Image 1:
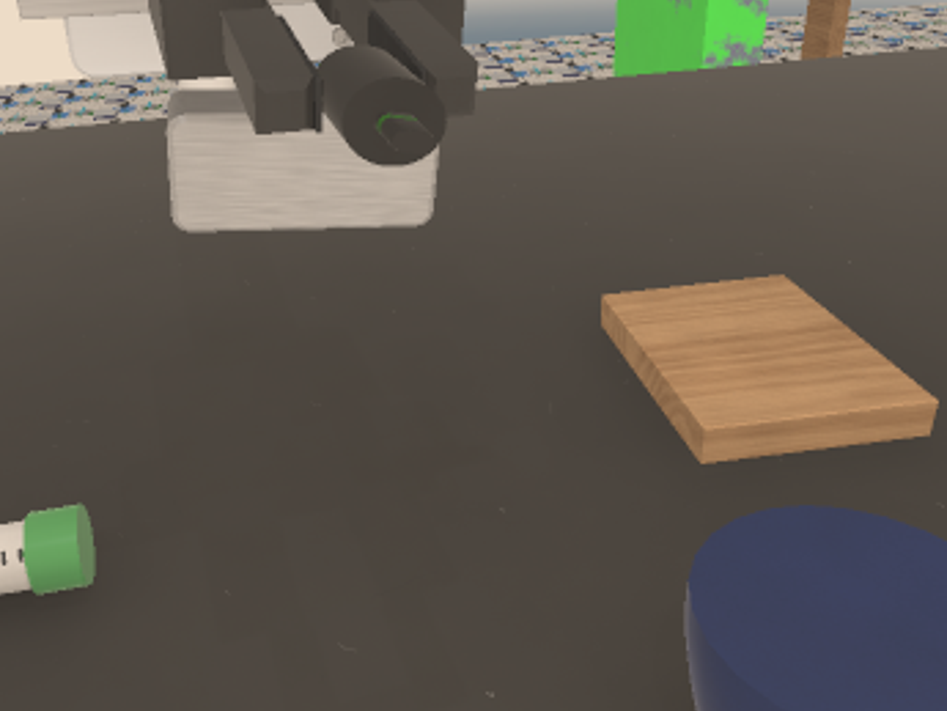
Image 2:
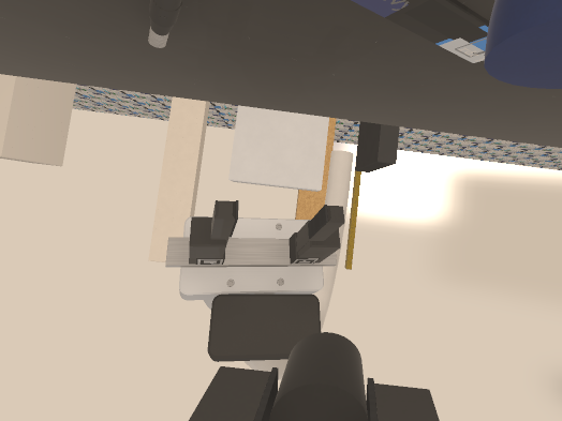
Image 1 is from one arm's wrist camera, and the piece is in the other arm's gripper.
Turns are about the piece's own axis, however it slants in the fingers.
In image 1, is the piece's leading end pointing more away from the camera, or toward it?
toward

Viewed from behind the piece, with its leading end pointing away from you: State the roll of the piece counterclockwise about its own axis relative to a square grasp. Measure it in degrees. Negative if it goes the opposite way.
12

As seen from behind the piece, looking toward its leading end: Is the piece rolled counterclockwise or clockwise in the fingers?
counterclockwise

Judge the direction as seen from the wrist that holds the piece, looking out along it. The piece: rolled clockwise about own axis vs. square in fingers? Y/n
no
